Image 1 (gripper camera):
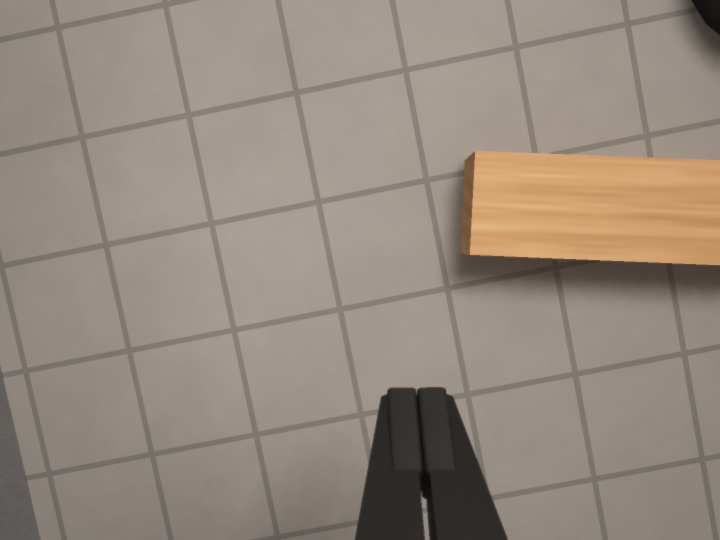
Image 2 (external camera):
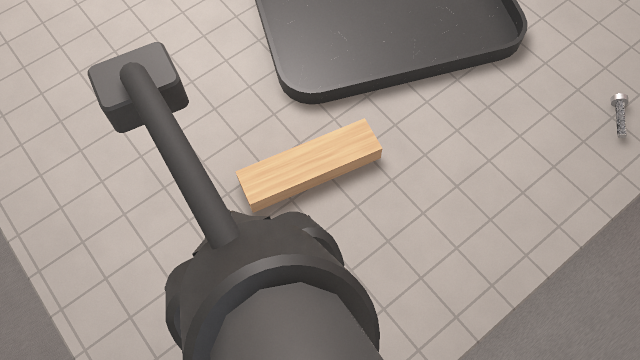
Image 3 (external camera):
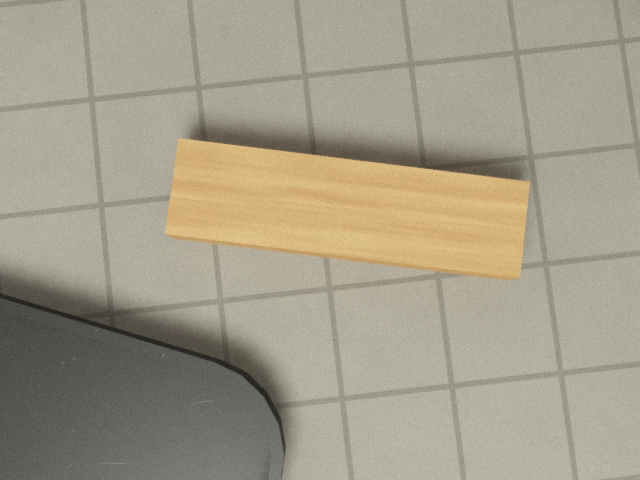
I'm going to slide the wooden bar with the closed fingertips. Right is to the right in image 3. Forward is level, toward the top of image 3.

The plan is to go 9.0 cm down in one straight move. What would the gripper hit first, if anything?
The table
